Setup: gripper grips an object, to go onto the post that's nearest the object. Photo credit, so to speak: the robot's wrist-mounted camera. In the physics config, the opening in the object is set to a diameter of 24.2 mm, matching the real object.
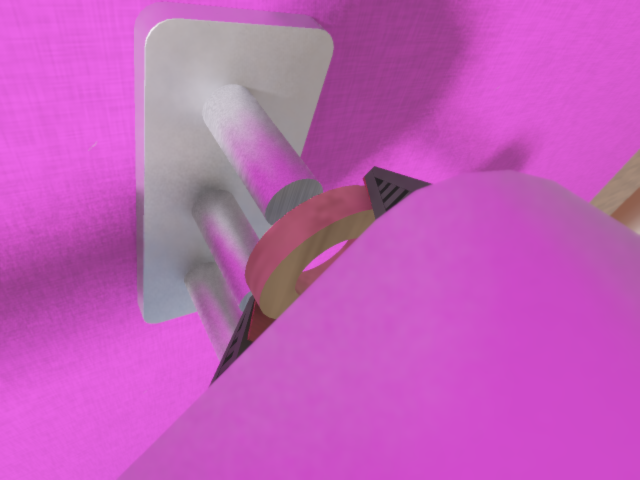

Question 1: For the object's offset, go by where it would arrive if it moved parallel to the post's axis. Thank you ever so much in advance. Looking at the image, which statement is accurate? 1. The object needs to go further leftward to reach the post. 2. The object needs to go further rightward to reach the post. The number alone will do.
2
